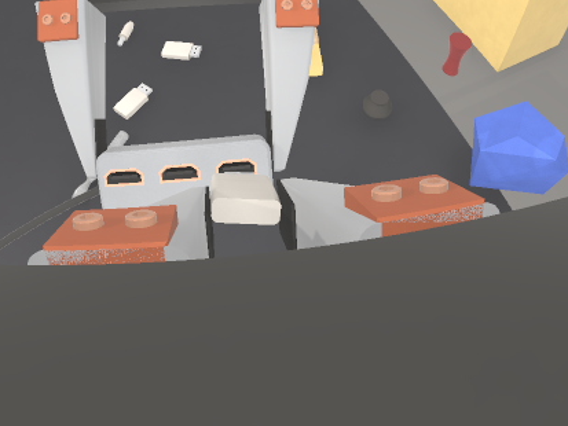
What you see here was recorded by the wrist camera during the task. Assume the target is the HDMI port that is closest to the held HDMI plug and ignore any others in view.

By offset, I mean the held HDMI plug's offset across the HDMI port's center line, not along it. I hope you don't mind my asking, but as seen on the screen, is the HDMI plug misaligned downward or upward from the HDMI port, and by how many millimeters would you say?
Upward, 1.5 mm
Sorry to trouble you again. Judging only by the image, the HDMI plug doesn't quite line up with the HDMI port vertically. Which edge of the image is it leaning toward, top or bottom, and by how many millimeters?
Top, 1.5 mm
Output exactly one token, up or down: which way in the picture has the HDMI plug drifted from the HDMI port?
up
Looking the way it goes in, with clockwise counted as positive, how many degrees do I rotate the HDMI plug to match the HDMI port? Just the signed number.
-8
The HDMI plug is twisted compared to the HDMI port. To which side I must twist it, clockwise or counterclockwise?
Counterclockwise
